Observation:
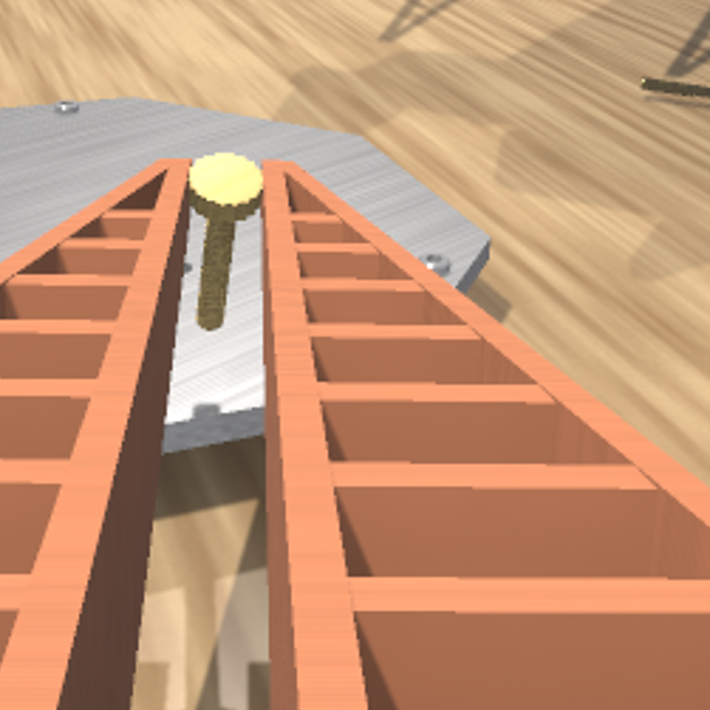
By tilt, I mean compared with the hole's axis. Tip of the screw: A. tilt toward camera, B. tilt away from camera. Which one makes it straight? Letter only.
A
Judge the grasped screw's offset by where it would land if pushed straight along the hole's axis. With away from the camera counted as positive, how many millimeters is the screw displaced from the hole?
-27 mm
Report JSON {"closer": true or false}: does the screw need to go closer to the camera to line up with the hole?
{"closer": false}
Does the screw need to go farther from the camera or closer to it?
Farther from the camera, by 27 mm.
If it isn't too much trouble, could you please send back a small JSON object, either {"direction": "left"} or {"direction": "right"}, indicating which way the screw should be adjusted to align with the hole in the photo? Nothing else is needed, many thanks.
{"direction": "left"}
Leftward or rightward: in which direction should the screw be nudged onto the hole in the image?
Leftward
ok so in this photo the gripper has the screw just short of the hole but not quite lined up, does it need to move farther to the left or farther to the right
farther to the left
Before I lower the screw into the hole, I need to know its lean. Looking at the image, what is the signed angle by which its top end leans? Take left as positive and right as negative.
-4°
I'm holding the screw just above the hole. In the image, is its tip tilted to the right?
No
